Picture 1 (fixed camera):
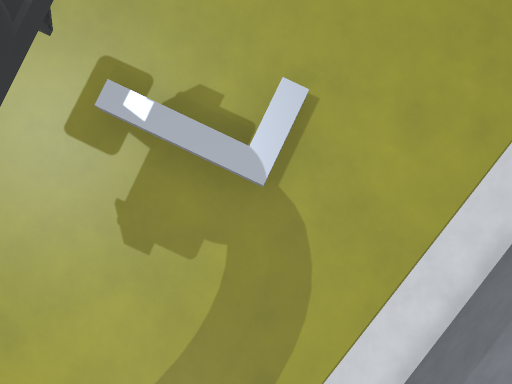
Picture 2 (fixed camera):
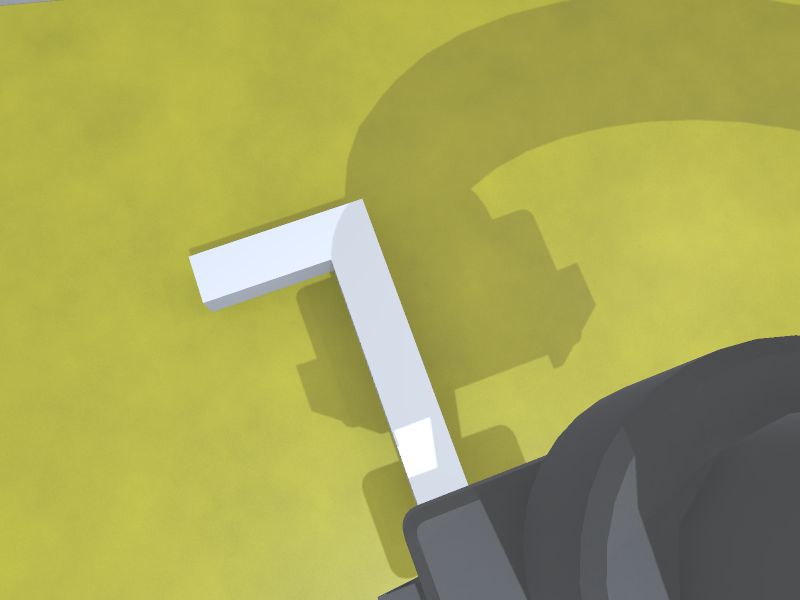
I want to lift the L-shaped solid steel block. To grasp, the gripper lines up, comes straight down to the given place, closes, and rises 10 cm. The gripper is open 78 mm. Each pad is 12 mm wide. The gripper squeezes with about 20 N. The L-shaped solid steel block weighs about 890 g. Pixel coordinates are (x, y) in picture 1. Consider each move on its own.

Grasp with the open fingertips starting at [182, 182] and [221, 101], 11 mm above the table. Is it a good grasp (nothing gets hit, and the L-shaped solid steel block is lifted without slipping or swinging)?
Yes

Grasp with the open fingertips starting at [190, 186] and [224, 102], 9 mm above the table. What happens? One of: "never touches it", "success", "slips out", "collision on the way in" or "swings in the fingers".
success

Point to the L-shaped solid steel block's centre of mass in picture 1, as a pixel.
[213, 129]

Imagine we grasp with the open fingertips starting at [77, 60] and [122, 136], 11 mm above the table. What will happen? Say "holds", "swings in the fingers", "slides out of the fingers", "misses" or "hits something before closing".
slides out of the fingers

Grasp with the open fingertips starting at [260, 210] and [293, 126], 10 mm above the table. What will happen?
A finger hits the L-shaped solid steel block on the way in.

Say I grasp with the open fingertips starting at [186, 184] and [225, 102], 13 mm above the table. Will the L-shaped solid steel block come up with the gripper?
Yes.
